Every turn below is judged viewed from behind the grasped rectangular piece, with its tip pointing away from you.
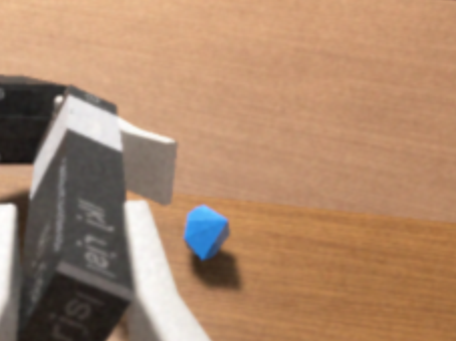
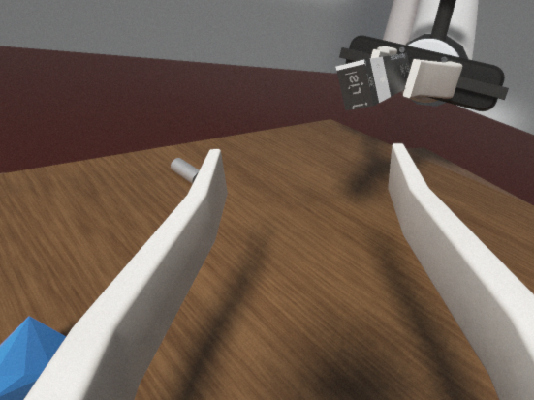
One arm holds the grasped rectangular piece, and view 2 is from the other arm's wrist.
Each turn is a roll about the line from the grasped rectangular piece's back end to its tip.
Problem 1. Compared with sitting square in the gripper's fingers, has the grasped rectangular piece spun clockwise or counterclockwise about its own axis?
Clockwise
